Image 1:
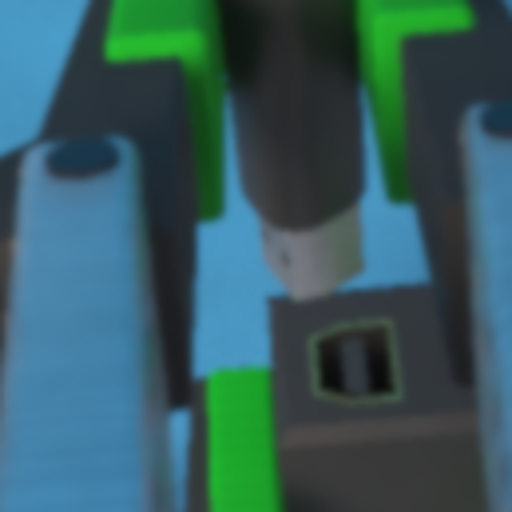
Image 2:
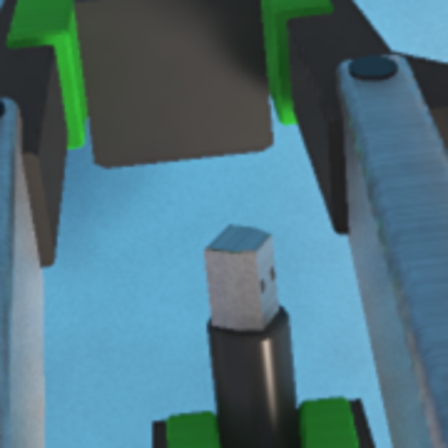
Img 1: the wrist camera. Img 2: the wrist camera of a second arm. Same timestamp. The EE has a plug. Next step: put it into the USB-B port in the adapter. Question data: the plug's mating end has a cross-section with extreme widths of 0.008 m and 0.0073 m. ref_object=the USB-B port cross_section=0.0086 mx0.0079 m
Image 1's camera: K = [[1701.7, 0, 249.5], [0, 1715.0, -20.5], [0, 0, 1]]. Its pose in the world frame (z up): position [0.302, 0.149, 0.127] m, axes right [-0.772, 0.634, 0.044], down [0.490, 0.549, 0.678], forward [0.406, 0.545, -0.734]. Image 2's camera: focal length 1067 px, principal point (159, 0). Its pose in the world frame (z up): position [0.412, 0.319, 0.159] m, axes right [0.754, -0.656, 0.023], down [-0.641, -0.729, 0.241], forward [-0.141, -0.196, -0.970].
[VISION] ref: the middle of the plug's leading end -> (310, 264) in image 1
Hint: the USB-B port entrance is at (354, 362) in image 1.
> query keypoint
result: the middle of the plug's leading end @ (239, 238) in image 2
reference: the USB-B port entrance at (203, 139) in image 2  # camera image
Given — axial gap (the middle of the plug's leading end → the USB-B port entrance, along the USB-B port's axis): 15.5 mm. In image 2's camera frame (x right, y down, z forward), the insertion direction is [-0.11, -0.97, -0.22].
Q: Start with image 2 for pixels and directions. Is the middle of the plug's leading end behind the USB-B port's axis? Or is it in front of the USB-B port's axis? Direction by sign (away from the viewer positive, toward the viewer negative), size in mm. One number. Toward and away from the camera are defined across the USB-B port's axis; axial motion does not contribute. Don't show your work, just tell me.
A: 1.4
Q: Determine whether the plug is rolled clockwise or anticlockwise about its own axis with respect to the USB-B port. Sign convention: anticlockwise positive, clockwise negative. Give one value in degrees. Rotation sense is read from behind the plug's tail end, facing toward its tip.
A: 29.6
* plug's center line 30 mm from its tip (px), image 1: (291, 51)
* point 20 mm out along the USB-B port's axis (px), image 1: (346, 243)
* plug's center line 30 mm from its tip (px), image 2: (258, 429)
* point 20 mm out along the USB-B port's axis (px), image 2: (217, 275)
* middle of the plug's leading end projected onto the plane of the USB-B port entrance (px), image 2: (229, 133)
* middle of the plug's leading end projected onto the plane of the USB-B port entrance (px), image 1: (318, 354)
